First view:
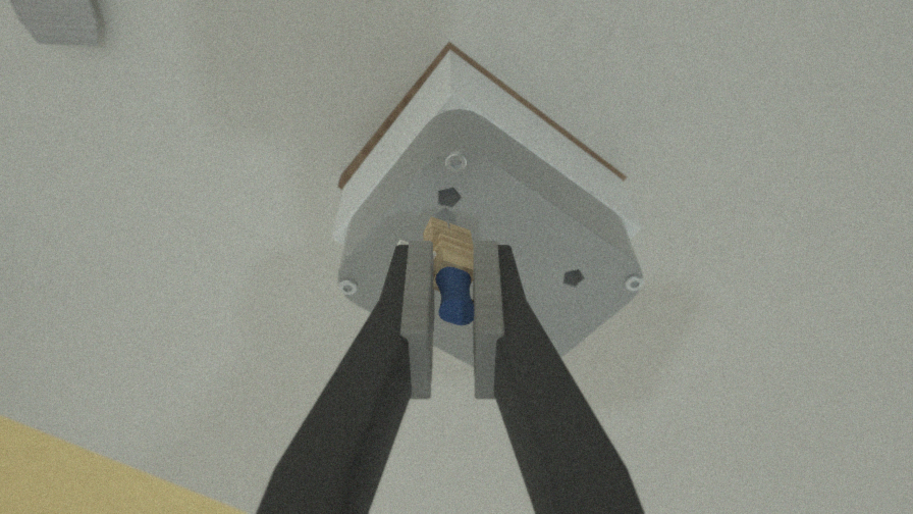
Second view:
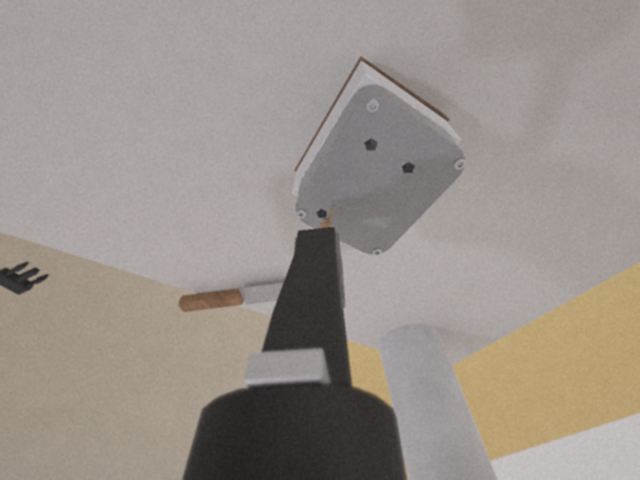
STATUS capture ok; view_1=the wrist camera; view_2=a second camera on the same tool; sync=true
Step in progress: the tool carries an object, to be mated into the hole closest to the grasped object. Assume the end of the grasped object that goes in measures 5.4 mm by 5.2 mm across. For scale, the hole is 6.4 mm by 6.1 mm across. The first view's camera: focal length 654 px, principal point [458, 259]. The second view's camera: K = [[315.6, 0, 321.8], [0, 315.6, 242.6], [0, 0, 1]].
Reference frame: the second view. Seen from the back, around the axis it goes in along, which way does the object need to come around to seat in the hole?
Clockwise
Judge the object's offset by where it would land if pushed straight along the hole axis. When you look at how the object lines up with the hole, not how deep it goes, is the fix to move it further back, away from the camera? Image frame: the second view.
No
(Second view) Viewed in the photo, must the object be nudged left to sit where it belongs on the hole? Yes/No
Yes
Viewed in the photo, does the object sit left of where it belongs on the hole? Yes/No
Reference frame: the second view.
No
